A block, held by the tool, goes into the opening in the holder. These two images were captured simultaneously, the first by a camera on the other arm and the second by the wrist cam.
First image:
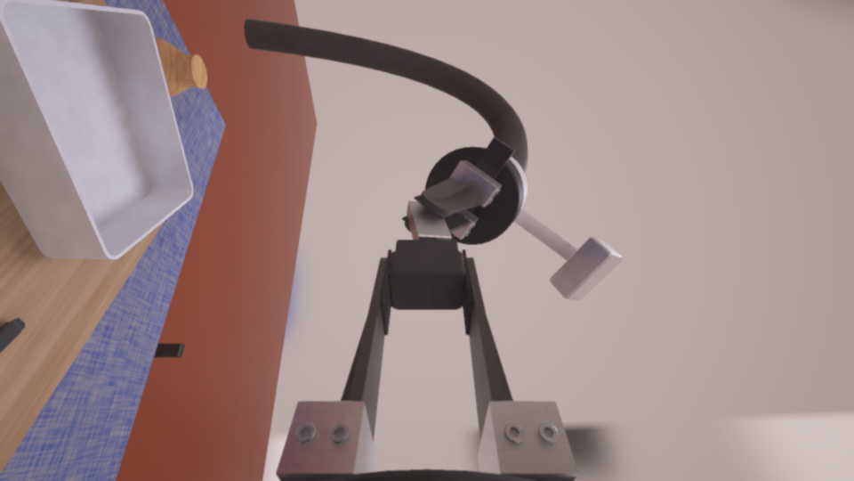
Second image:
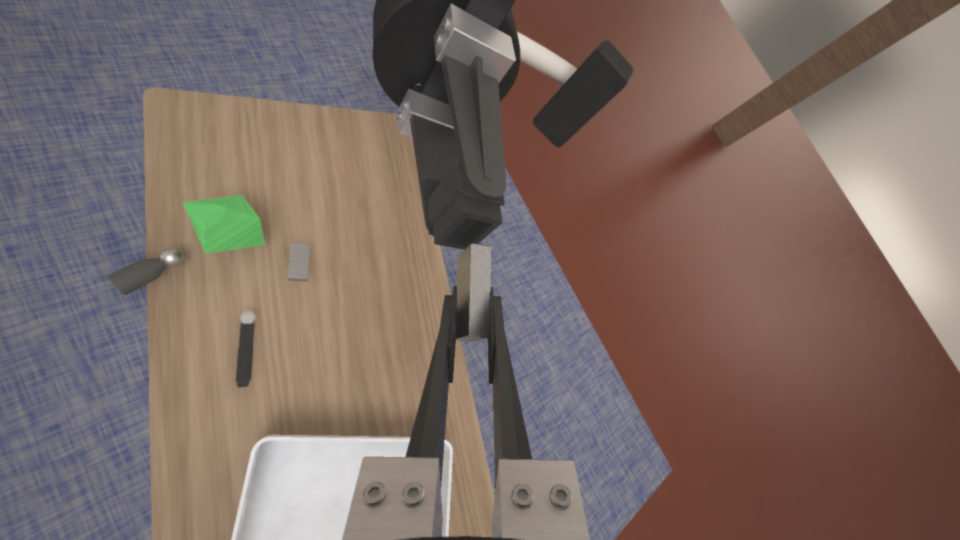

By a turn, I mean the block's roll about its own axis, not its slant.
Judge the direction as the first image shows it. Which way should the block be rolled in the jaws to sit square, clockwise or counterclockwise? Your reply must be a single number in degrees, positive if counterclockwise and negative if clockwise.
-20
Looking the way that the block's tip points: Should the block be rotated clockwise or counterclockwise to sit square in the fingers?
Counterclockwise
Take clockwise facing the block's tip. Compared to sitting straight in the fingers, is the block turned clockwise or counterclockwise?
Counterclockwise
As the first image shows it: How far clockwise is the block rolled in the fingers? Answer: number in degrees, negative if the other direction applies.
-20
